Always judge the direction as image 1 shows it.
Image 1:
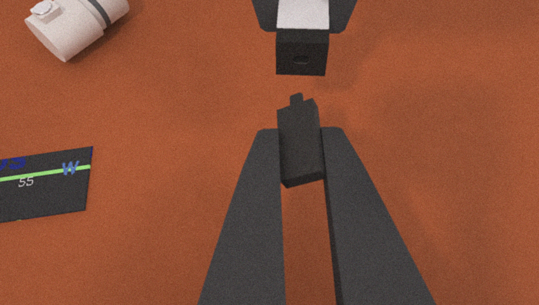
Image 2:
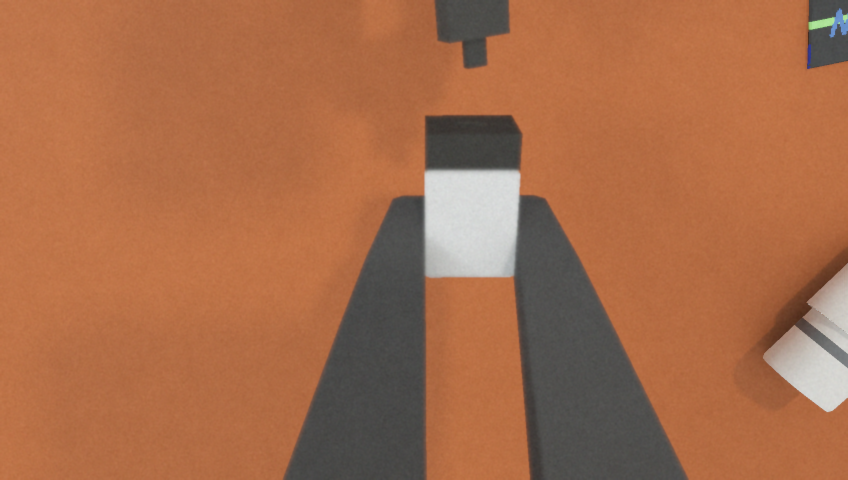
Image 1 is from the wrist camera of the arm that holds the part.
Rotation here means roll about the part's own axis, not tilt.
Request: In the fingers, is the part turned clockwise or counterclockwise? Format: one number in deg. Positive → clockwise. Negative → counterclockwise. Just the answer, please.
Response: -25.0
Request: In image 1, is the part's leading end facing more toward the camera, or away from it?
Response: away
